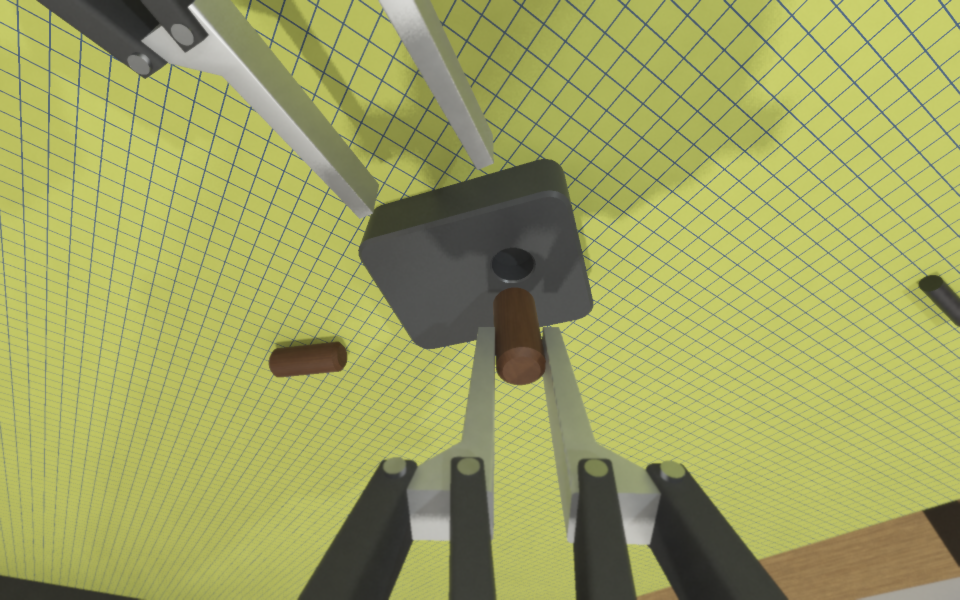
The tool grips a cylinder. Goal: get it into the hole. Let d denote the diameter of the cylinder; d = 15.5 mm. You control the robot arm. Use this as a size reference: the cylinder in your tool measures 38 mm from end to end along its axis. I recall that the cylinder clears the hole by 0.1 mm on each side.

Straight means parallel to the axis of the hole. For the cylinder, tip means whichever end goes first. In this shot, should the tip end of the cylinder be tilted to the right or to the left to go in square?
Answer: It should be tilted to the right.
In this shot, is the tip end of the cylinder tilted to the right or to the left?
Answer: It's tilted to the left.
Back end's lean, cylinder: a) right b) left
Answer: a
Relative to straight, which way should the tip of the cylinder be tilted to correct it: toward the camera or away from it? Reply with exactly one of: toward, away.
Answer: toward
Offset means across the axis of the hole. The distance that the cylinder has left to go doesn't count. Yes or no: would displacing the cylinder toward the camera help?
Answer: Yes
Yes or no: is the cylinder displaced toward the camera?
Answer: No
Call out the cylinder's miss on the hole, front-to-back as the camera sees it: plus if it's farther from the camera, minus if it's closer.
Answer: +9 mm
